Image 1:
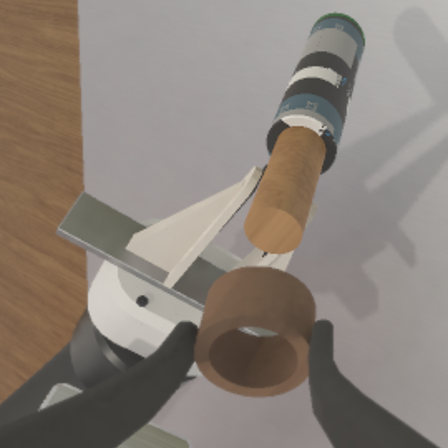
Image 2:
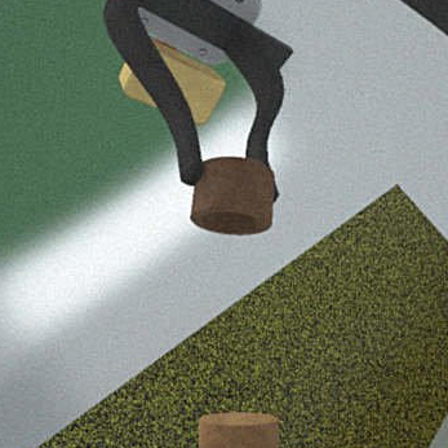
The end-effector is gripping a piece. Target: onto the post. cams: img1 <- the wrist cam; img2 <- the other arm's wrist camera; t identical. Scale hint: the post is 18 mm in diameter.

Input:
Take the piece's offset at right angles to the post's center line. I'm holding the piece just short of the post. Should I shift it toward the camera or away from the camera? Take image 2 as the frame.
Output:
I should shift it toward the camera.
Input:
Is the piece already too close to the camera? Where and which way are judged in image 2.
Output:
No
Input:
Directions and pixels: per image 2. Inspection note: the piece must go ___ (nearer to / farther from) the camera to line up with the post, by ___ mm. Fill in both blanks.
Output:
Nearer to, 20 mm
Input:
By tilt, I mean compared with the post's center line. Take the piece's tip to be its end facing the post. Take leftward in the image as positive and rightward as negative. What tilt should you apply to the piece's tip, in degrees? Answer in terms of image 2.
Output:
-4.4°
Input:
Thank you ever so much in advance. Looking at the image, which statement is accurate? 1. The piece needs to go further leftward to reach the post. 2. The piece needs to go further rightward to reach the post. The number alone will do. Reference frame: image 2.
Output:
2
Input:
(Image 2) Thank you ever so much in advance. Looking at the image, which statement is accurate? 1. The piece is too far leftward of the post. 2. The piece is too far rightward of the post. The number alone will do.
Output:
1
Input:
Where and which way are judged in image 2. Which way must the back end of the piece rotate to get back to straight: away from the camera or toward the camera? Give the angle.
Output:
Toward the camera, 5.8°
